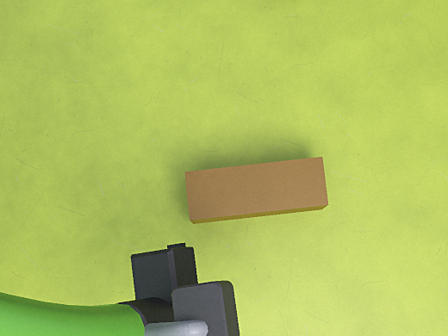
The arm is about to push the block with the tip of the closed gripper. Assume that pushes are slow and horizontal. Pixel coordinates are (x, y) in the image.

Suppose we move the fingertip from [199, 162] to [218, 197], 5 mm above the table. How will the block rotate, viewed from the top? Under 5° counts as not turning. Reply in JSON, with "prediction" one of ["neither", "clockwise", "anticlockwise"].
{"prediction": "anticlockwise"}

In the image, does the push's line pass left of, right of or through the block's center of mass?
Left of it

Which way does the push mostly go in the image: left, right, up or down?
down
